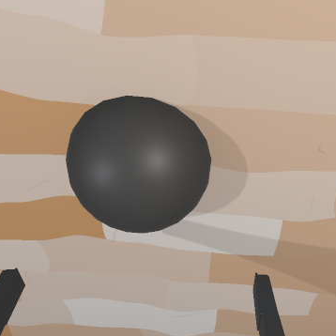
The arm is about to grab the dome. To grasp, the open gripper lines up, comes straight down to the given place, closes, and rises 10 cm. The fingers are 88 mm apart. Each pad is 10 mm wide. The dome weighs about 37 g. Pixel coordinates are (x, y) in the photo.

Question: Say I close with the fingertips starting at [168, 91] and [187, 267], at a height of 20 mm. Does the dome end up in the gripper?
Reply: No.
